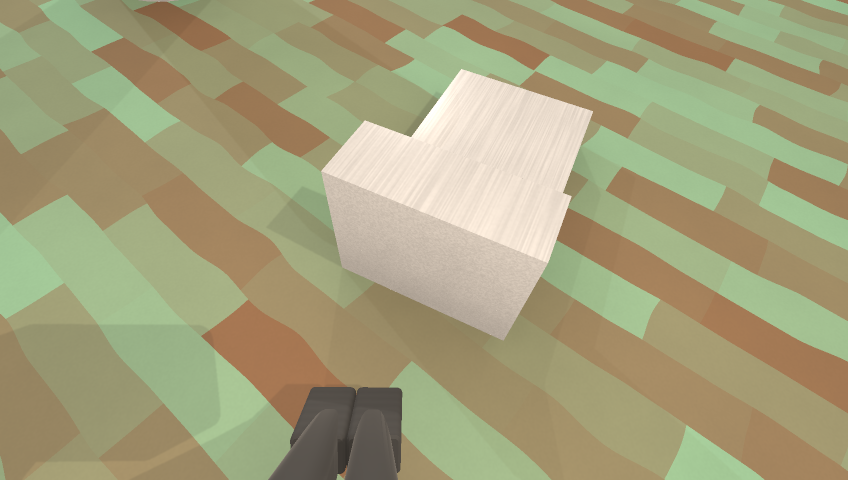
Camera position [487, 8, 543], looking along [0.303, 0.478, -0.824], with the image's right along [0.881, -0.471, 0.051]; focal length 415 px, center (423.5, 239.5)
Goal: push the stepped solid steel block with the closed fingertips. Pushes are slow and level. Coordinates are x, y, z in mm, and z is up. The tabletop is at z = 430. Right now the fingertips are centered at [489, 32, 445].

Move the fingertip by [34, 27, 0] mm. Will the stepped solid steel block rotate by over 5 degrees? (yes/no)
no

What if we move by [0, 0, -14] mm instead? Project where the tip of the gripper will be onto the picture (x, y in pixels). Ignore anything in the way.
[361, 416]

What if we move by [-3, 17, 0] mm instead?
[317, 344]

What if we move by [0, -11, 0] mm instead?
[378, 453]

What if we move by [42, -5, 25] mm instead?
[552, 295]
